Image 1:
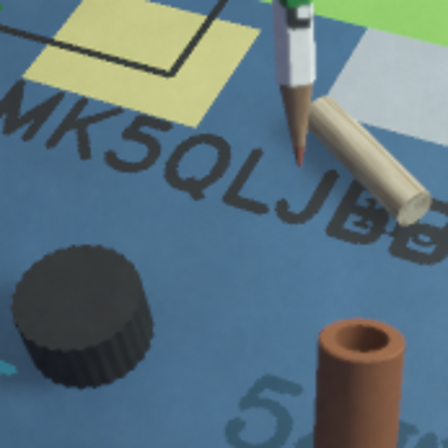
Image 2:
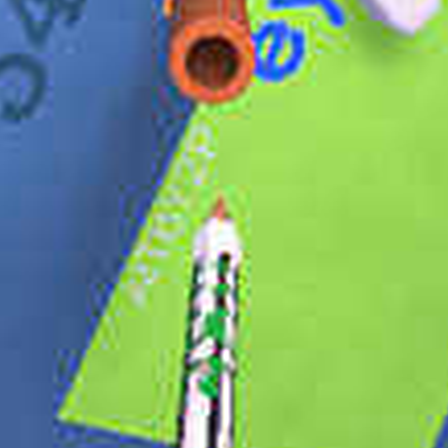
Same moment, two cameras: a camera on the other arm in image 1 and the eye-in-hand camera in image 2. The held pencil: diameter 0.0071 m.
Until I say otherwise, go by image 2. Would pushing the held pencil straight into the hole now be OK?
No. Swing the held pencil's rear end 3° right and 4° closer to the camera, pivoting on its leading end. Shift the held pencil 13.1 mm closer to the camera. Then slide it straight in.
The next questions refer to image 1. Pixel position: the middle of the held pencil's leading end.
[299, 166]
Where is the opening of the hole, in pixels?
[361, 338]
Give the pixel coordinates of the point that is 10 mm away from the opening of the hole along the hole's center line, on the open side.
[364, 292]
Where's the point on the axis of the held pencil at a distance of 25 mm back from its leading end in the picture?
[293, 26]
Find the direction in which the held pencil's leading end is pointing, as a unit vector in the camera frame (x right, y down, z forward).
[0.05, 0.91, 0.40]
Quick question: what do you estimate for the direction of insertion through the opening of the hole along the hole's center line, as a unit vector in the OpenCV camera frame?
[-0.03, 0.89, 0.45]
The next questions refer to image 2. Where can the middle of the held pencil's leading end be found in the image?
[220, 197]
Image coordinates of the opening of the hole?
[212, 61]
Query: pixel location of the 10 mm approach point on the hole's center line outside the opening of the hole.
[213, 76]
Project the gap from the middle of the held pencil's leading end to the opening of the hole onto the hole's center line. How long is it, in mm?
35.3 mm
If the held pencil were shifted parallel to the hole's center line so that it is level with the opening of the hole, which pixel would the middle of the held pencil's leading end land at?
[216, 130]
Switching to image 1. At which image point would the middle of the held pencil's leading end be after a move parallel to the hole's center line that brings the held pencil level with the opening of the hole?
[293, 338]
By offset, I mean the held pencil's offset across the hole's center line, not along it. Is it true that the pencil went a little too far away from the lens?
No
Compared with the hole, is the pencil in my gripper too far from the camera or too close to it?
It's too close to the camera.
